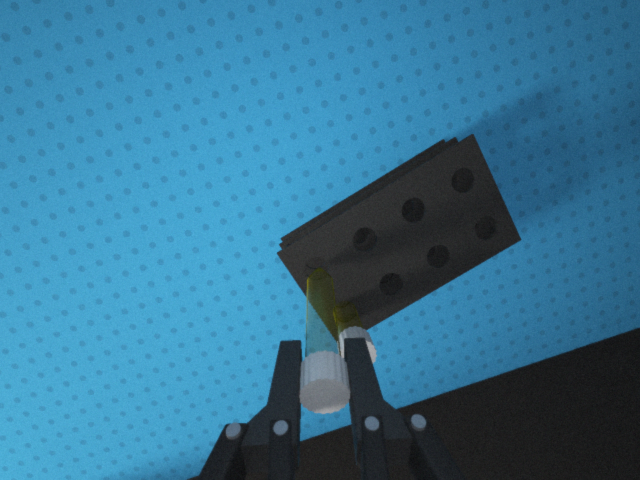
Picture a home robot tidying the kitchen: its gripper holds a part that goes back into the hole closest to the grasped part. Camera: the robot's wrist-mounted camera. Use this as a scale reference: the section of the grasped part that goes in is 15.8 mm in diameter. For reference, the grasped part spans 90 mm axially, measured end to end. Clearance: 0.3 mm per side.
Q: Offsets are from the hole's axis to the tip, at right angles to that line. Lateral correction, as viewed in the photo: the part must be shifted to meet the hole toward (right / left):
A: Left
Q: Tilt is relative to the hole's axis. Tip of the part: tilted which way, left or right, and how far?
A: 4.3° to the right
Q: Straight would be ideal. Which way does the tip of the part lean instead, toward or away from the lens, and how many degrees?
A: Toward the lens, 11.9°
